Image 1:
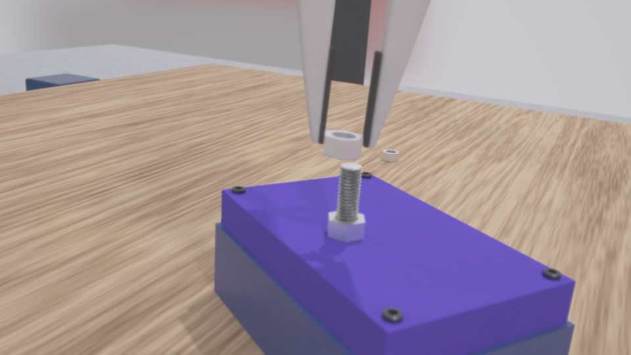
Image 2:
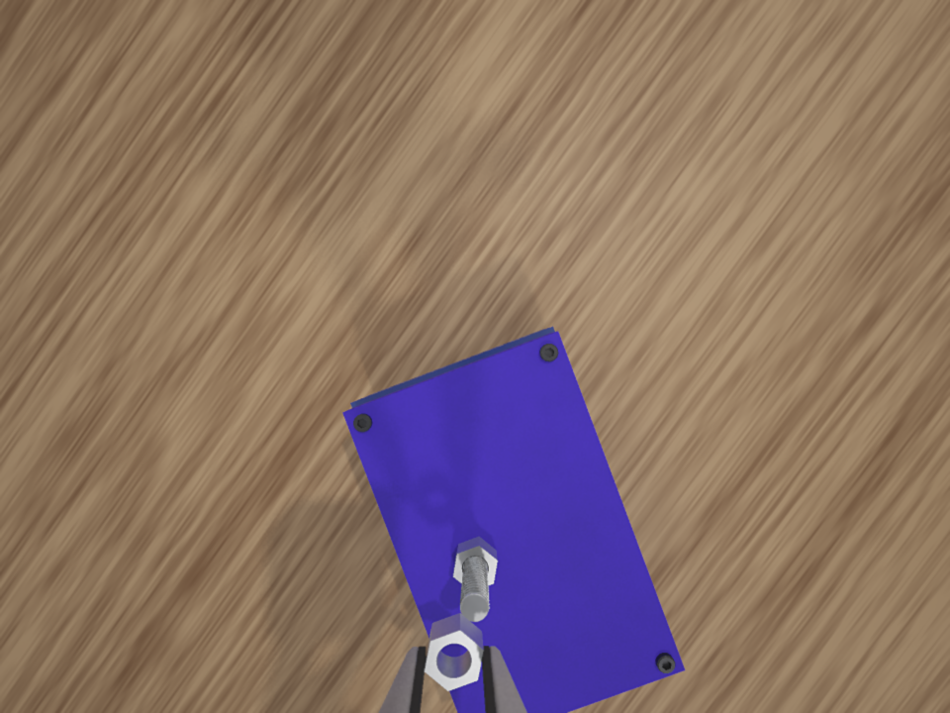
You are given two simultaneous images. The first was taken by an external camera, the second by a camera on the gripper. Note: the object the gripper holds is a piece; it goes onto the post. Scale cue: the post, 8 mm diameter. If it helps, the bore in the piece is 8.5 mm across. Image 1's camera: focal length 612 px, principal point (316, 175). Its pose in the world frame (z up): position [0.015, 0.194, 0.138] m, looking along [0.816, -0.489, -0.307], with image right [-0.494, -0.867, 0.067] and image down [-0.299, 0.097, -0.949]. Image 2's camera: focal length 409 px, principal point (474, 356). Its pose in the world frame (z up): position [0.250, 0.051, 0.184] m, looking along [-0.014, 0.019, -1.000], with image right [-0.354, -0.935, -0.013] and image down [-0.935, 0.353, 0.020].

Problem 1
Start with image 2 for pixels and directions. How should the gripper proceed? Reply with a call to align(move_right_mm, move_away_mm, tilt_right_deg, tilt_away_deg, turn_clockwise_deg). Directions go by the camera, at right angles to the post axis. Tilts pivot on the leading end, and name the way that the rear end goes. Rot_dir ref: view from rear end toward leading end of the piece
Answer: align(4.7, -5.1, -3, 0, 0)
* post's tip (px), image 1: (351, 165)
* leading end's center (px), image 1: (341, 154)
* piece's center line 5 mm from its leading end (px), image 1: (343, 140)
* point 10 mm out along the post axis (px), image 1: (353, 138)
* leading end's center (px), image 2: (454, 640)
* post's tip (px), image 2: (474, 608)
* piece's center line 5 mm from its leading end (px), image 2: (454, 655)
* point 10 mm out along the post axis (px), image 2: (473, 634)
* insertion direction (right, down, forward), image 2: [0.01, -0.02, 1.00]
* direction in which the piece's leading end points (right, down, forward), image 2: [-0.04, -0.02, 1.00]
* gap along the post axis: 5.4 mm
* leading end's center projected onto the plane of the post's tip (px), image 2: (455, 626)
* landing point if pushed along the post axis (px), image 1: (340, 169)

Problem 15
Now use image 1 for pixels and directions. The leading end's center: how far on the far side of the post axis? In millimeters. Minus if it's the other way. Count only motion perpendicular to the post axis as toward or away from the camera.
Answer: -5.9

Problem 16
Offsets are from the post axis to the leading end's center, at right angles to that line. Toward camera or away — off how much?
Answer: 5.9 mm toward the camera.

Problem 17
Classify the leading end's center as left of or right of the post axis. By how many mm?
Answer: left, 3.8 mm

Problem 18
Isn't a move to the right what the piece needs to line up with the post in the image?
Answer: Yes
